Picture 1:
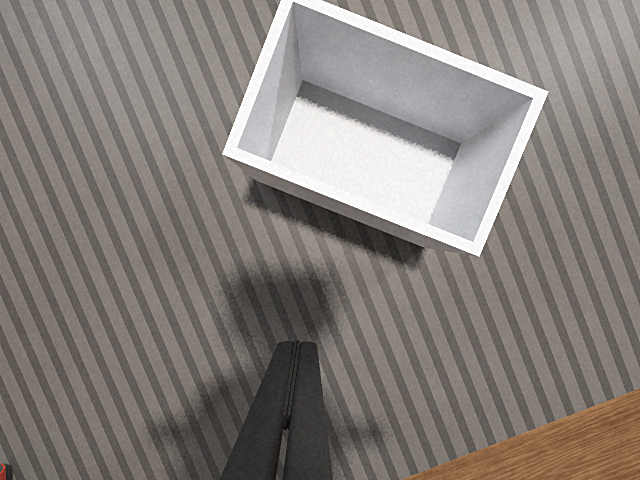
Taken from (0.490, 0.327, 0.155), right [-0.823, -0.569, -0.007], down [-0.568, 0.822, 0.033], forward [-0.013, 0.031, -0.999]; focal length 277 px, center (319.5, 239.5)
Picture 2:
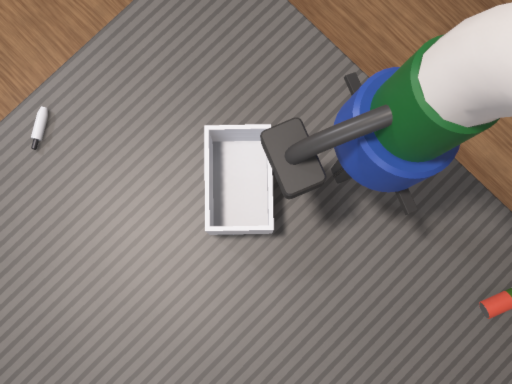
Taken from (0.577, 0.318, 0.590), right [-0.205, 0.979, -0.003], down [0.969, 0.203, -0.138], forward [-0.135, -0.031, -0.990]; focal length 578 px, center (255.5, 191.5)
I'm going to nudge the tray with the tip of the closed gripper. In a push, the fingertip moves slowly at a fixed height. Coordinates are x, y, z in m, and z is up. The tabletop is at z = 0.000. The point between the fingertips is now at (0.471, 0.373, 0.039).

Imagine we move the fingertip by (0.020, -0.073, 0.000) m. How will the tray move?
It slides along with almost no turn.
